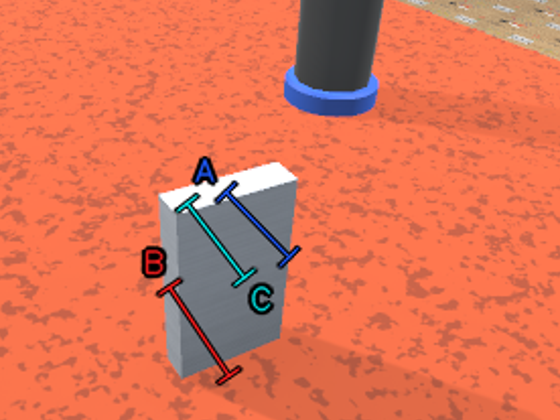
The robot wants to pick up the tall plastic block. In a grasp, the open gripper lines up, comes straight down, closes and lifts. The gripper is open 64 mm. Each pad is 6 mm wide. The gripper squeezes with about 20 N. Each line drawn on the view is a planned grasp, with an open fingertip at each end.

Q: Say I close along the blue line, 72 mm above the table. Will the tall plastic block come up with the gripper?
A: Yes.
